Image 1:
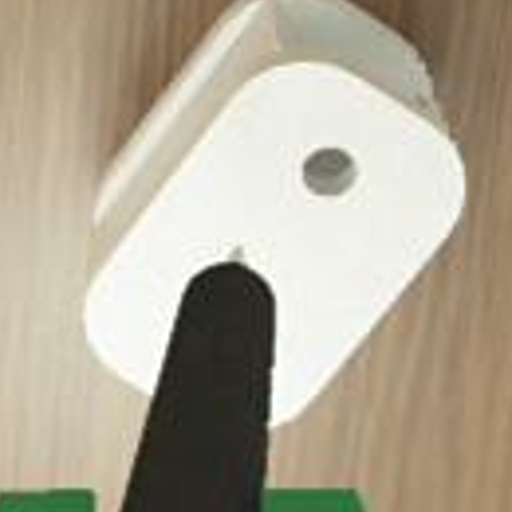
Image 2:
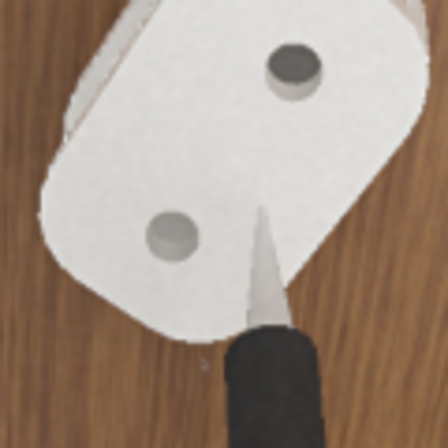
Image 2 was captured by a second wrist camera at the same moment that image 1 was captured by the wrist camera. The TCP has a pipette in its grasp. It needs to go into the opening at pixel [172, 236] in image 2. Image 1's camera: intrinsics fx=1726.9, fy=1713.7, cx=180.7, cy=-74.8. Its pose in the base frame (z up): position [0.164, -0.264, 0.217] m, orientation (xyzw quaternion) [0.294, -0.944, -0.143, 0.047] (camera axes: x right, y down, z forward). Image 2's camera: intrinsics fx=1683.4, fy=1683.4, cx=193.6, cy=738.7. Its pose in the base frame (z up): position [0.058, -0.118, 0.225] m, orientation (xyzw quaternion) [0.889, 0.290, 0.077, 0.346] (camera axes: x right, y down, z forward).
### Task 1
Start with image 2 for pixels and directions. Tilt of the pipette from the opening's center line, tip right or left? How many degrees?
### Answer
Left, 6°
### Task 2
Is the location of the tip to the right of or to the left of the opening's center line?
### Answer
Right
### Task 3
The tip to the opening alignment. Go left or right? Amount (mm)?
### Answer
Left, 10.2 mm
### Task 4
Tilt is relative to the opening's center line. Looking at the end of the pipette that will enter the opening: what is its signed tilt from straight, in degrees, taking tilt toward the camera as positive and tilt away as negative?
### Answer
13°
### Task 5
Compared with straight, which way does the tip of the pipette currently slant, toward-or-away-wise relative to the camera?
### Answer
Toward the camera
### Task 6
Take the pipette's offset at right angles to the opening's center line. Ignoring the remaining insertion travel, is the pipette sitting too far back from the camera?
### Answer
No.
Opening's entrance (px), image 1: (329, 172)
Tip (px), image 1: (238, 249)
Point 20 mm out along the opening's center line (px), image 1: (345, 252)
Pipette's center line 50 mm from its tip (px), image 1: (214, 389)
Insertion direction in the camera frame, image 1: [-0.01, -0.30, 0.95]
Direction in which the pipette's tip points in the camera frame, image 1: [0.08, -0.06, 1.00]
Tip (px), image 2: (261, 210)
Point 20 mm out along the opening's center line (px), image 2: (159, 313)
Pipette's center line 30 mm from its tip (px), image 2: (273, 390)
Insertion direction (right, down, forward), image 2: [0.06, -0.66, 0.75]
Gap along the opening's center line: 6.6 mm
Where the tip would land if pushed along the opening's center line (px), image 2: (263, 186)
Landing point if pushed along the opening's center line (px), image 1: (236, 223)
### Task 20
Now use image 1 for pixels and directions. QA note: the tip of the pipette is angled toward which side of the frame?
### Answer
Right
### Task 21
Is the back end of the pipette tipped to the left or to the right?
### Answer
left
